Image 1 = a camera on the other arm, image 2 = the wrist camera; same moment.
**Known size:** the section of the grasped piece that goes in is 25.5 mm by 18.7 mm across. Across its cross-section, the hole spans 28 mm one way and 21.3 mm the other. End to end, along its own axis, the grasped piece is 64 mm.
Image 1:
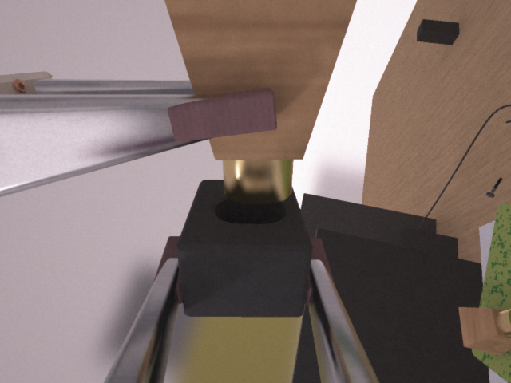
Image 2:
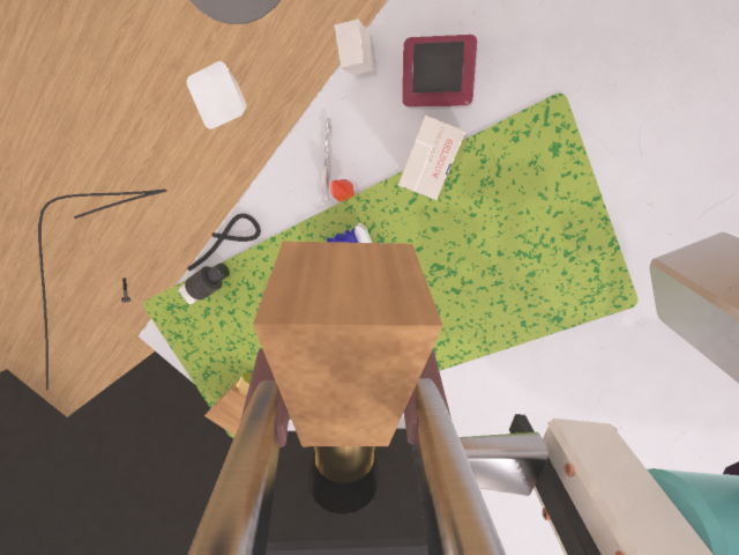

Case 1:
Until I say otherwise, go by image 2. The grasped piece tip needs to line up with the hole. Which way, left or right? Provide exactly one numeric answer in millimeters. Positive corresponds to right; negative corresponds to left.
0
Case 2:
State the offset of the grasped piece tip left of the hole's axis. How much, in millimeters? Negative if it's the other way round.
0
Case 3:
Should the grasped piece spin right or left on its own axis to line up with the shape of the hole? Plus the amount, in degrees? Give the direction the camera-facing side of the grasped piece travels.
0°
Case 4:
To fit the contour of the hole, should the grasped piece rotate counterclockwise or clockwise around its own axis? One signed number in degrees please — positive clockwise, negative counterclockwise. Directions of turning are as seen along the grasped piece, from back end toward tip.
0
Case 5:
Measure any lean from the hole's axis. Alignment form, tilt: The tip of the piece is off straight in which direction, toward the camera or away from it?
The tip is off straight by 2° away from the camera.
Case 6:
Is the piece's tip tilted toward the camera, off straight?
No.
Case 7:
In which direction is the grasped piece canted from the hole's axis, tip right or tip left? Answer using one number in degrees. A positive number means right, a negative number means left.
-1
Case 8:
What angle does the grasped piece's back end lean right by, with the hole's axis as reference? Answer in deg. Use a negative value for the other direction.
1
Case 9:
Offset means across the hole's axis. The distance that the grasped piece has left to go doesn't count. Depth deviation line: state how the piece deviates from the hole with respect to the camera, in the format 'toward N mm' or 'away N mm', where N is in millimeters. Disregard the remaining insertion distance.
away 3 mm
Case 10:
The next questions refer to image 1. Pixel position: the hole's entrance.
[250, 208]
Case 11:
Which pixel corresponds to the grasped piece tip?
[257, 192]
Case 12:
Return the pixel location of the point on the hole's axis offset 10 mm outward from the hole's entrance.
[250, 184]
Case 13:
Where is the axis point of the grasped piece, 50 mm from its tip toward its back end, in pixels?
[258, 43]
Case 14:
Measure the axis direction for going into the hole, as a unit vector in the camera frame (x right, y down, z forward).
[-0.02, 0.90, 0.44]
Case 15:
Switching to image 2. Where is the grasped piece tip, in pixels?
[344, 450]
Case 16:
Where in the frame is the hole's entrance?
[344, 472]
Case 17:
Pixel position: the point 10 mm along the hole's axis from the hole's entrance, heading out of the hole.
[343, 450]
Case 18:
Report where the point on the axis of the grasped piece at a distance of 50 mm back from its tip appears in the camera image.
[347, 321]
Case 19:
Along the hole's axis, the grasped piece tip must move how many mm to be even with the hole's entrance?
7 mm
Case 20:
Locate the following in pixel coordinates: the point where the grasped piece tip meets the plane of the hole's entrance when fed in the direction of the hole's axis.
[344, 465]
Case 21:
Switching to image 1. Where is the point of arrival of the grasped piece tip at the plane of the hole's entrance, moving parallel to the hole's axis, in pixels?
[257, 208]
